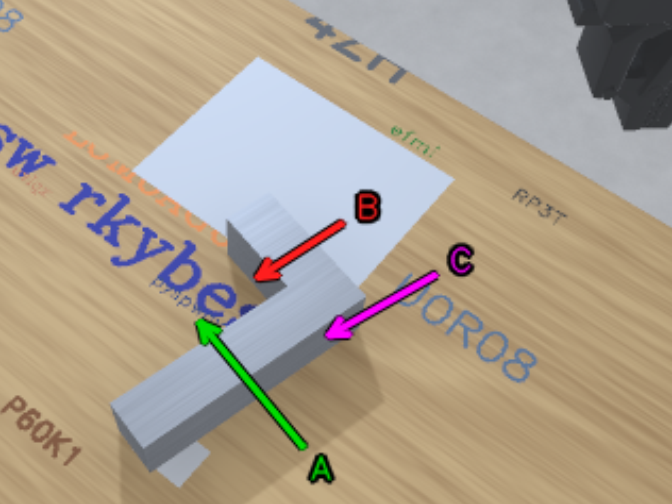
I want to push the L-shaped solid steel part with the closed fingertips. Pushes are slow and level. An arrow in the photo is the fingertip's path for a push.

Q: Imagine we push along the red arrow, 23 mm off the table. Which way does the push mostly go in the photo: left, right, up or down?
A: left

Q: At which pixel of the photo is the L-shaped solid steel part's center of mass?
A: (252, 332)

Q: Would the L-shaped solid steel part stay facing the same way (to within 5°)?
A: No
